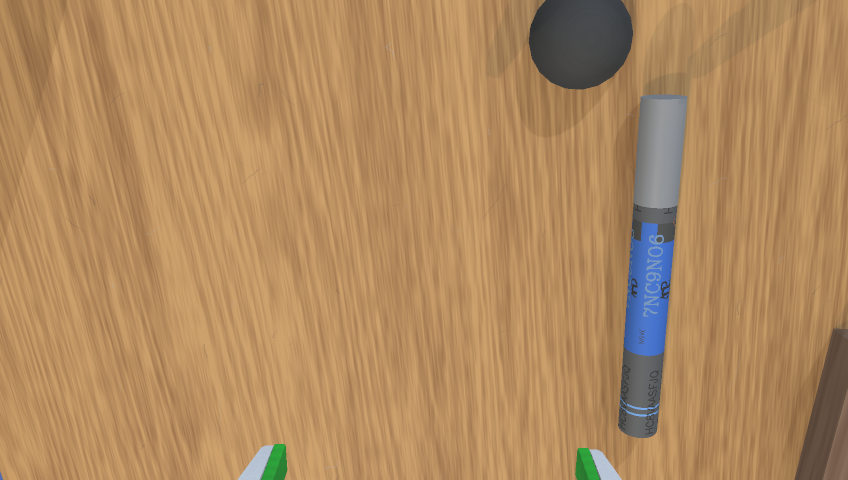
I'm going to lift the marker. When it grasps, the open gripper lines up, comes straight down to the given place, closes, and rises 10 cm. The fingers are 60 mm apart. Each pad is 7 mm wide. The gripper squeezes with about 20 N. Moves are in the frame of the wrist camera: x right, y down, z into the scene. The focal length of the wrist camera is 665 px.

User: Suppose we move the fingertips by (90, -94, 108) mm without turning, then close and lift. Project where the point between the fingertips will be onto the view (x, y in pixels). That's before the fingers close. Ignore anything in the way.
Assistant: (670, 110)

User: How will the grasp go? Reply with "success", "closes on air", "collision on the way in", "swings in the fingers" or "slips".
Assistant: success
